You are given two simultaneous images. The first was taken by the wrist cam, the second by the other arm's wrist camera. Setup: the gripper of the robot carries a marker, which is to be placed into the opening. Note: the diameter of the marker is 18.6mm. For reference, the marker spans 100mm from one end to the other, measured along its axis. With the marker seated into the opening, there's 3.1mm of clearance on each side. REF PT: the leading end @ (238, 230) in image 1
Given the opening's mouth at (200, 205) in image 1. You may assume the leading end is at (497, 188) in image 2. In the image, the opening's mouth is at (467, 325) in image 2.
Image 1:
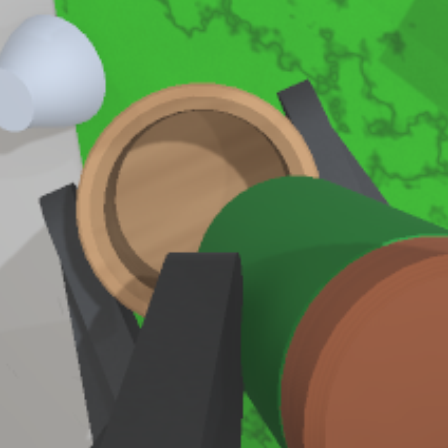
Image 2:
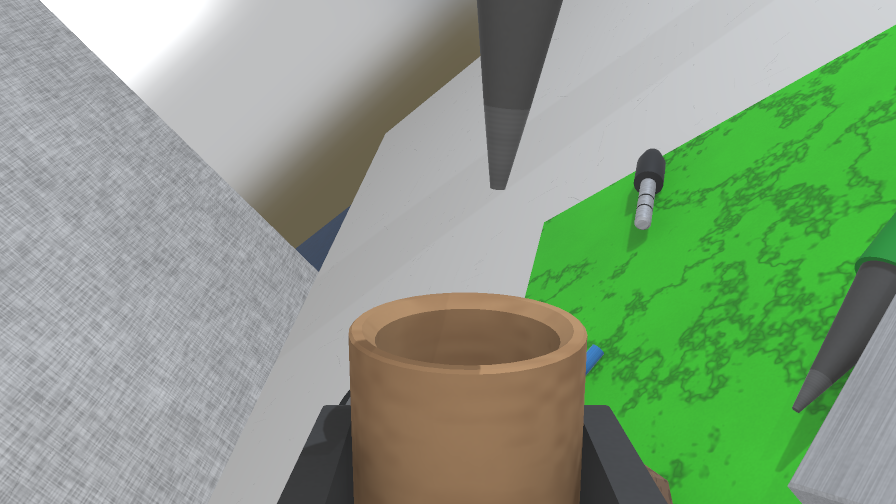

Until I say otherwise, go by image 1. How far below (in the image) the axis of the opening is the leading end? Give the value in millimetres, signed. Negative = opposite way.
2.0

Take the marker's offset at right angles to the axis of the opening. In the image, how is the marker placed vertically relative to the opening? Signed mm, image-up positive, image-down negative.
-2.0 mm

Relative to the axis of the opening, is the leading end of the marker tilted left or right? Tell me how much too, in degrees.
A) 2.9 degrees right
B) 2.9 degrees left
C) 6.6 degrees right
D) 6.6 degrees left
D

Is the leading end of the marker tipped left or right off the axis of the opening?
left

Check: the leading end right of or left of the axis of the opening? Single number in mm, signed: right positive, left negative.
4.7

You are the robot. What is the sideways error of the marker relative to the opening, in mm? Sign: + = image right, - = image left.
+4.7 mm

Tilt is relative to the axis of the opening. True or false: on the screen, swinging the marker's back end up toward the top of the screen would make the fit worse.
False

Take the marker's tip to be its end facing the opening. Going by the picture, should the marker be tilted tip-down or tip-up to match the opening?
tip-down

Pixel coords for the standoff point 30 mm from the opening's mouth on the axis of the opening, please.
(197, 219)

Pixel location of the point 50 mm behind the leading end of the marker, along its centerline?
(313, 292)

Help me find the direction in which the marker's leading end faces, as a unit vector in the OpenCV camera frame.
[-0.22, 0.08, 0.97]

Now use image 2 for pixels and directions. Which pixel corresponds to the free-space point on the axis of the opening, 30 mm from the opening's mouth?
(468, 95)

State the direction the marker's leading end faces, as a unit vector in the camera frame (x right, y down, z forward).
[-0.09, 0.95, 0.31]

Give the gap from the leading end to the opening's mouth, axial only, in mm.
19.0 mm

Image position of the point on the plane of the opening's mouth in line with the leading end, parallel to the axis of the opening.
(495, 334)

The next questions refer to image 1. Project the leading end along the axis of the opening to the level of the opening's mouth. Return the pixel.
(236, 220)
